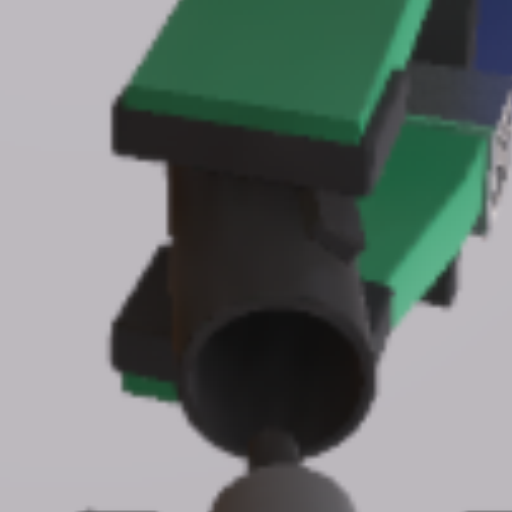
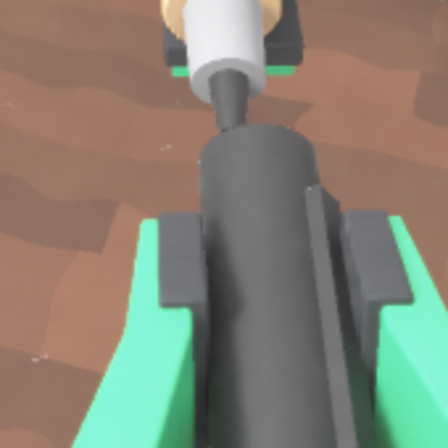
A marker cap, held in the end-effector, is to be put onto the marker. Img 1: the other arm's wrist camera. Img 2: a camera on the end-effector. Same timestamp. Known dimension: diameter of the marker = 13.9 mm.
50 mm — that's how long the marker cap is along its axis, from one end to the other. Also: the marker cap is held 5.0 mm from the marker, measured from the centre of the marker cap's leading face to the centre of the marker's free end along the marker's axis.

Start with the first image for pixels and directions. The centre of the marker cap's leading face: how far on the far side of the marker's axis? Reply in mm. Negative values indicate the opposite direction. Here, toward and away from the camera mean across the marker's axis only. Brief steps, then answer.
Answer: The first image: leading end at (276, 382), marker at (271, 448)
The second image: leading end at (256, 158), marker at (232, 135)
Let g be the gap along the axis, d the offset away from the first image's camera, and s the offset to the right in the first image
s ≈ 1.2 mm
In the first image it looks 5.6 mm out along the axis: 0.6 g - 0.8 d = 5.6
In the second image it looks 3.4 mm across the axis (right is positive): -0.98 d + 0.22 s = 3.4
Solving: g = 5.1 mm, d = -3.2 mm
So: -3.2

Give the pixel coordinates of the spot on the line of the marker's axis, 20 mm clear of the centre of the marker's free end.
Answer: (255, 319)

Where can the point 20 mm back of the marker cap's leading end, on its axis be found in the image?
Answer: (262, 263)

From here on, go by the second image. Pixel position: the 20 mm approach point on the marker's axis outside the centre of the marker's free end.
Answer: (242, 251)

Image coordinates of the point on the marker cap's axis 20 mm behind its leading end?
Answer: (268, 280)

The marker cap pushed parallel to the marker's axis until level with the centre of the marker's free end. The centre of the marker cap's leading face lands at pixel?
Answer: (254, 131)

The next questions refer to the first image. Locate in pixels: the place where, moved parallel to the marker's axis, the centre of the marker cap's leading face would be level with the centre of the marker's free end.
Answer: (281, 416)
